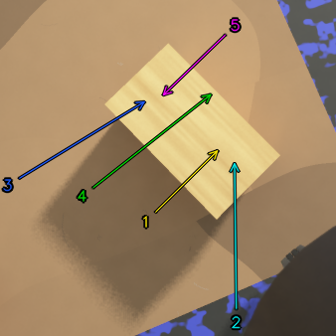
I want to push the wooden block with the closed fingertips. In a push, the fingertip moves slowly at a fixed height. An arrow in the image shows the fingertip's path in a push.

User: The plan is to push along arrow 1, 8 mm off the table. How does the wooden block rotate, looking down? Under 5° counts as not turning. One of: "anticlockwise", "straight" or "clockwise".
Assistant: anticlockwise
